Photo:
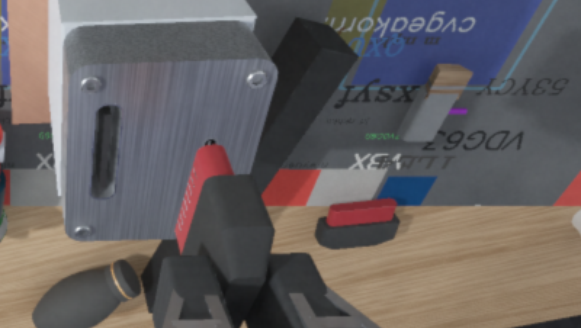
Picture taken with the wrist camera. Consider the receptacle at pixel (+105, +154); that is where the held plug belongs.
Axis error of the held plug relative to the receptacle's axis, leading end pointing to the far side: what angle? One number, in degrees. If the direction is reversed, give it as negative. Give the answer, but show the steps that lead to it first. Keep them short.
Leading end at (198, 192)
20 mm back along its center line: (220, 266)
If it were straight, that would be at (222, 259)
The difference has a component of 7.9 px to the far side
At about 3.05 px/mm, that's 7.9 / 3.05 = 2.6 mm
Its back end leans asin(2.6 / 20) = 7° that way, so its leading end points to the near side
Answer: -7
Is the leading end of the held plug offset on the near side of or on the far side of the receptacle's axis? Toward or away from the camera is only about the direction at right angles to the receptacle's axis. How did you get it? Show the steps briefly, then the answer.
Leading end at (198, 192), receptacle at (105, 154)
Gap along the axis ≈ 26.8 mm
Pushed straight in, it lands at (173, 124)
Its miss has a component of 12.1 px to the near side
Scale that way ≈ 2.82 px/mm
Offset = 12.1 / 2.82 = 4.3 mm
Answer: near side
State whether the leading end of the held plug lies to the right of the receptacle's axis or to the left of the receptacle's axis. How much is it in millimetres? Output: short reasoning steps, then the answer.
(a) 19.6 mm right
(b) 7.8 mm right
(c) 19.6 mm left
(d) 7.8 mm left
Leading end at (198, 192), receptacle at (105, 154)
Gap along the axis ≈ 26.8 mm
Pushed straight in, it lands at (173, 124)
Its miss has a component of 73.2 px right
Scale that way ≈ 3.74 px/mm
Offset = 73.2 / 3.74 = 19.6 mm
Answer: a
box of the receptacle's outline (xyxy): [91, 105, 121, 198]
